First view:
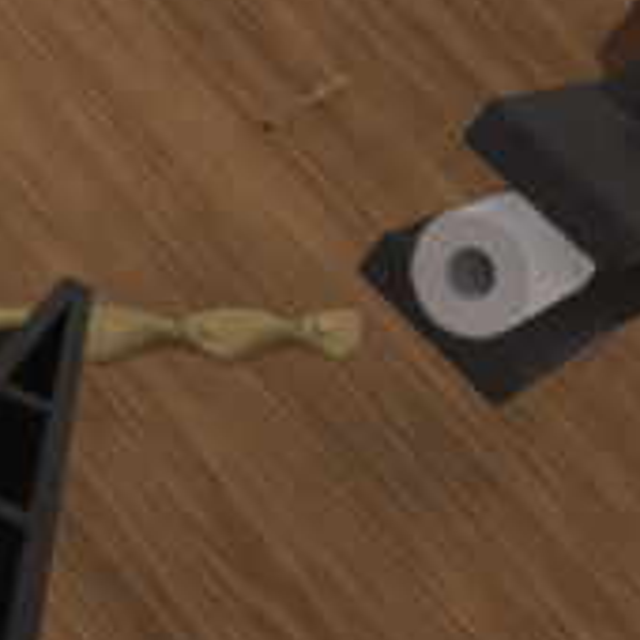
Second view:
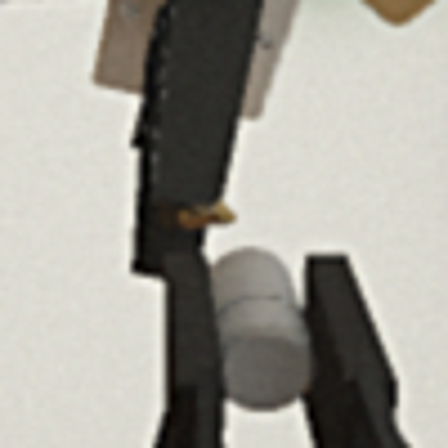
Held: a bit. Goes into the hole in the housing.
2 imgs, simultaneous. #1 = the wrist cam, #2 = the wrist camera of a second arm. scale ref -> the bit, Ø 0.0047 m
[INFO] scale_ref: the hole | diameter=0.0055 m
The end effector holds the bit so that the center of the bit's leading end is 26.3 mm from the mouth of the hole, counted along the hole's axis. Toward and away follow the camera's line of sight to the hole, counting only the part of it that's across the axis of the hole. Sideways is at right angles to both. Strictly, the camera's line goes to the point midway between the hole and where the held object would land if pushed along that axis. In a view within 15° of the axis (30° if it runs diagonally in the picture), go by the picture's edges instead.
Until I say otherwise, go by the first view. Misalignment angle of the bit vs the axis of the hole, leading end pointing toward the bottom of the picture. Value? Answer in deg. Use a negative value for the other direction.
19
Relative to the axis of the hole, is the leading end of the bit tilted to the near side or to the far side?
near side
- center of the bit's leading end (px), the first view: (351, 337)
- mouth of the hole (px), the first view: (470, 273)
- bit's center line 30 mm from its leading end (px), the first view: (36, 336)
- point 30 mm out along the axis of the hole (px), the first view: (338, 333)
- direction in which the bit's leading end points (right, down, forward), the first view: [0.68, 0.11, 0.72]
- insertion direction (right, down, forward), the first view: [0.32, -0.06, 0.95]
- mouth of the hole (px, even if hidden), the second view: (247, 286)
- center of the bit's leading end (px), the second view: (225, 212)
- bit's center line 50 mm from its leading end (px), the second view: (172, 217)
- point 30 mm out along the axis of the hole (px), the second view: (231, 205)
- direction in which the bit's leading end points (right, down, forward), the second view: [0.15, -0.09, -0.98]
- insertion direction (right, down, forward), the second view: [0.00, 0.34, -0.94]
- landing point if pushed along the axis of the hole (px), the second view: (239, 284)
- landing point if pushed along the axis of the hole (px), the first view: (464, 284)
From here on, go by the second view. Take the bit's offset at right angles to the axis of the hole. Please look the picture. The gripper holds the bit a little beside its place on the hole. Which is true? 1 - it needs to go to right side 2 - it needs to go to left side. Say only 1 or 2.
1
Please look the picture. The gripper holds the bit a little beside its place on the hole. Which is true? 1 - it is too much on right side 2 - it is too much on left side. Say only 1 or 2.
2
